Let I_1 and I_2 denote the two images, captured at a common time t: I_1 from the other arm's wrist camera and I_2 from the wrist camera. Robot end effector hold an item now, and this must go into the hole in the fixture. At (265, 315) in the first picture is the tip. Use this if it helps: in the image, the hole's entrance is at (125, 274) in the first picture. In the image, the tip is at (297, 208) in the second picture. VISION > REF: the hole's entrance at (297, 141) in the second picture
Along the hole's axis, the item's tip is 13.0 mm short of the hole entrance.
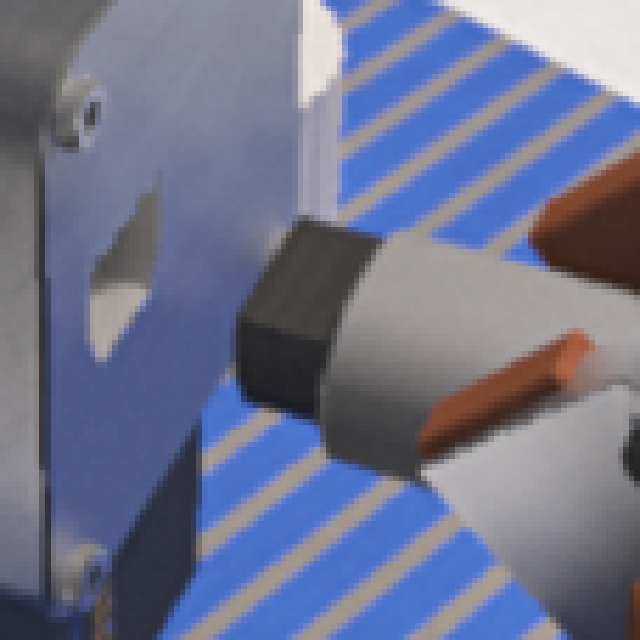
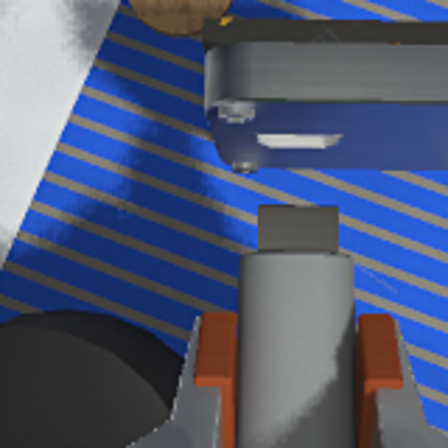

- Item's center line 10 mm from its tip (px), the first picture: (375, 346)
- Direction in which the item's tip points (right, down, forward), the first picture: [-0.91, -0.21, 0.35]
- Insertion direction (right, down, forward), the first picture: [-0.91, -0.21, 0.35]
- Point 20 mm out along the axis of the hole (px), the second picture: (297, 246)
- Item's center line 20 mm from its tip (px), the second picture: (296, 317)
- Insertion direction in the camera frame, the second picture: [0.01, -0.97, 0.24]
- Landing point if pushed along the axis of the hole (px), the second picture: (297, 141)
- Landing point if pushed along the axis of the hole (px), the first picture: (125, 275)
